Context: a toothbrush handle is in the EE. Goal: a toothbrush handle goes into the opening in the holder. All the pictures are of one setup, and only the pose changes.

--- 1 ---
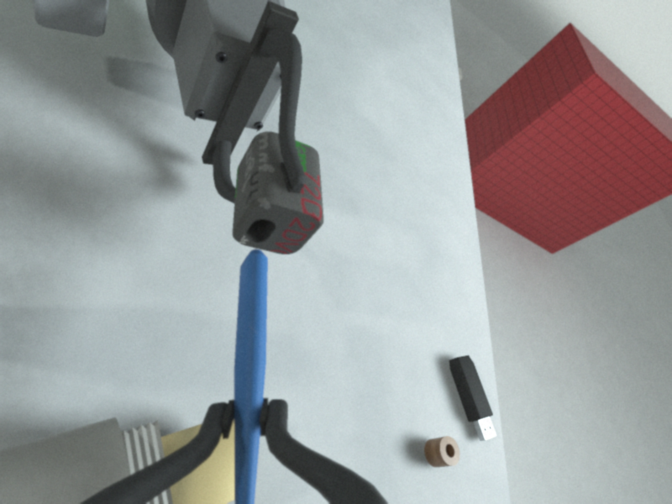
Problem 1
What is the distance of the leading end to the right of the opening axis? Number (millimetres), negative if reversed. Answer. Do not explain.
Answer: -2

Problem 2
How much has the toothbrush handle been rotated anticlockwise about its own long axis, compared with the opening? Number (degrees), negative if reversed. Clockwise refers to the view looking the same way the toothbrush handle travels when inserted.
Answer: -1.0

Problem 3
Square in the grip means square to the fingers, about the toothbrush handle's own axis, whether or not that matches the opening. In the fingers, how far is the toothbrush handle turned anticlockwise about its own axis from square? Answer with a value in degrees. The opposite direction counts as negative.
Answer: -27.6

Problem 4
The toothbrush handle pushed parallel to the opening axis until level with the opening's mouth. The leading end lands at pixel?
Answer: [254, 237]

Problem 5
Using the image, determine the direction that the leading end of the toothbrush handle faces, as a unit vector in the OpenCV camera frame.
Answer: [-0.08, -0.84, 0.54]

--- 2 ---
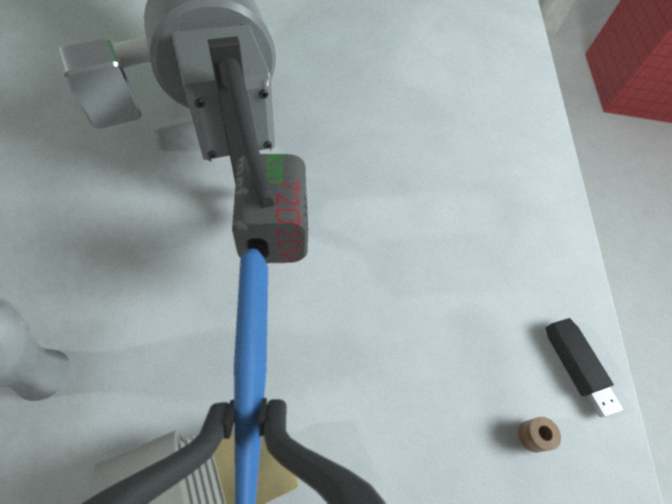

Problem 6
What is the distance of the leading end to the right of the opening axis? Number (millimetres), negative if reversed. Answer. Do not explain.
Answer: -1

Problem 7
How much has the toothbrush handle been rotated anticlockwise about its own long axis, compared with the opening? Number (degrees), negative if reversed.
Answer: 19.3

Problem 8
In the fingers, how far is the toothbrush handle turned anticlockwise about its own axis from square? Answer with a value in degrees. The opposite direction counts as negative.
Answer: 19.3

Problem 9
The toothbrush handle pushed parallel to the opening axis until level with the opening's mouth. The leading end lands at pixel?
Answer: [255, 236]

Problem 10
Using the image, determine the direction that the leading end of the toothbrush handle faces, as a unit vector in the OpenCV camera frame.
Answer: [-0.08, -0.84, 0.54]

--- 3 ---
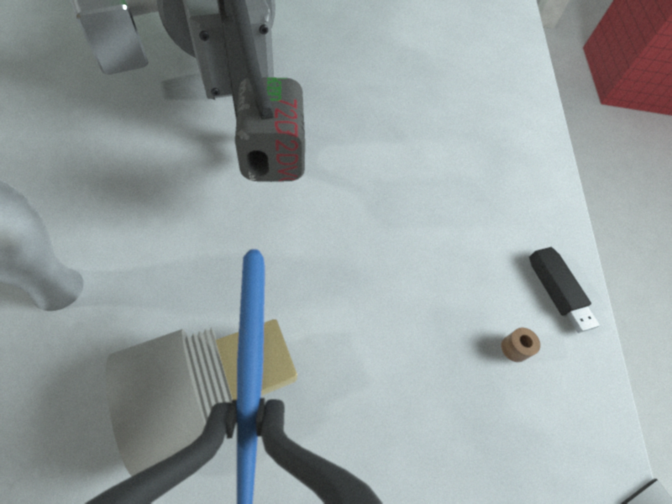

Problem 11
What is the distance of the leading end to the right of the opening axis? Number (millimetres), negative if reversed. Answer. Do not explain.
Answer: 0

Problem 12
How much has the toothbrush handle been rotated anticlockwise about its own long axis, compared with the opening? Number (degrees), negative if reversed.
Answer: 0.0

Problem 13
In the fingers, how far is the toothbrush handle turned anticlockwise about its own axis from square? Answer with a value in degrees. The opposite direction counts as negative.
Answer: 0.0

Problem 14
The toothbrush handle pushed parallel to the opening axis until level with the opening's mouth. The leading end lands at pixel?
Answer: [258, 163]

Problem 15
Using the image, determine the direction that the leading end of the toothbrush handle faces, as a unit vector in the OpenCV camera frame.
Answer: [-0.08, -0.84, 0.54]
